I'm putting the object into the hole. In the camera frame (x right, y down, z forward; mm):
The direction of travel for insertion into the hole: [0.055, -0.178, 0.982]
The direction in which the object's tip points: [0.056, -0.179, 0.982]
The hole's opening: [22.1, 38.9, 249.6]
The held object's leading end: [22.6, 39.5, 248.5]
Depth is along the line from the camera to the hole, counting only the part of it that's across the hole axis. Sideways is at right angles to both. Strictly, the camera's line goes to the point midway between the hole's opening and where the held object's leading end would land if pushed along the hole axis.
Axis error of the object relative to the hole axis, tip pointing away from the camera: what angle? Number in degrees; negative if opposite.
0

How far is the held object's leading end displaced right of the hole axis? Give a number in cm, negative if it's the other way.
0.05

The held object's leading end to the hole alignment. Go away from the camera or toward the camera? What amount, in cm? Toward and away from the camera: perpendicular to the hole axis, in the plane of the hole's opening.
Toward, 0.05 cm
